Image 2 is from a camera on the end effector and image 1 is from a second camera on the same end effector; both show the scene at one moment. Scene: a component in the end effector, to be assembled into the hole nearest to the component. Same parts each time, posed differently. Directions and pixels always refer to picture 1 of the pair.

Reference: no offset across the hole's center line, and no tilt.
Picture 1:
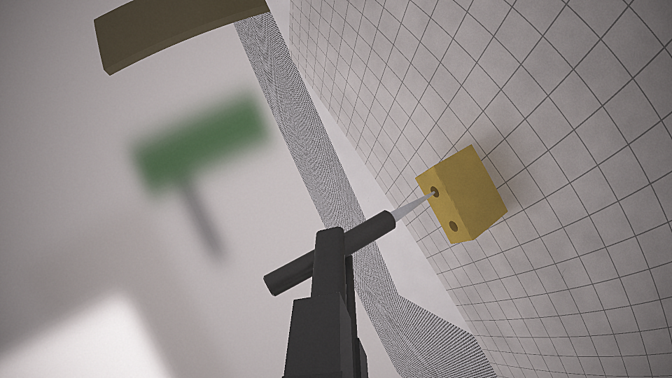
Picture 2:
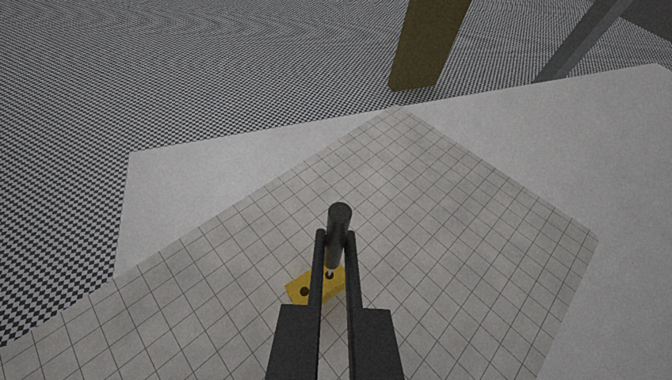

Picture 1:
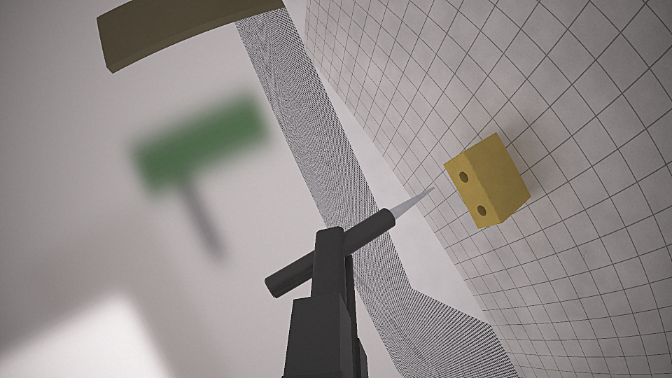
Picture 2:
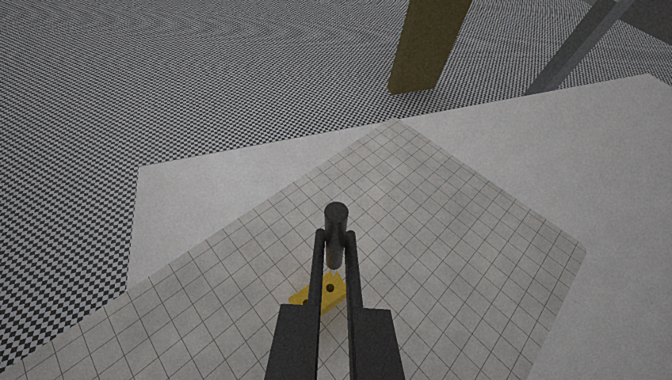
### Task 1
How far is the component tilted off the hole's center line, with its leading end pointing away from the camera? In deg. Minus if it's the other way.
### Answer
-1.9
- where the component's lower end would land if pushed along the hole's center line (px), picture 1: x=457, y=173
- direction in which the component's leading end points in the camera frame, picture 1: [0.84, -0.47, 0.27]
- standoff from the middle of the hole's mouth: 0.022 m
